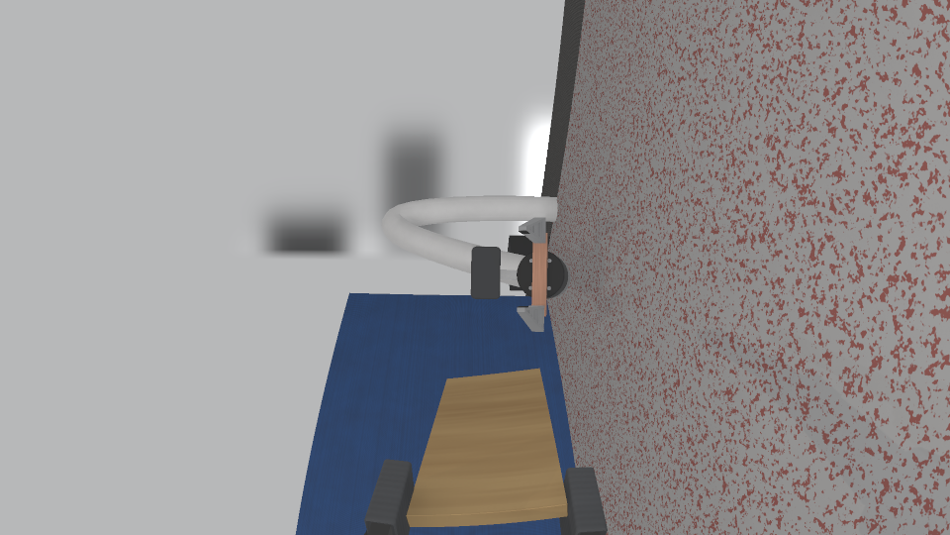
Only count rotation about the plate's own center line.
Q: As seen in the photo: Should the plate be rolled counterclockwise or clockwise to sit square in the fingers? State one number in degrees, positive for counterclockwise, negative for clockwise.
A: -10
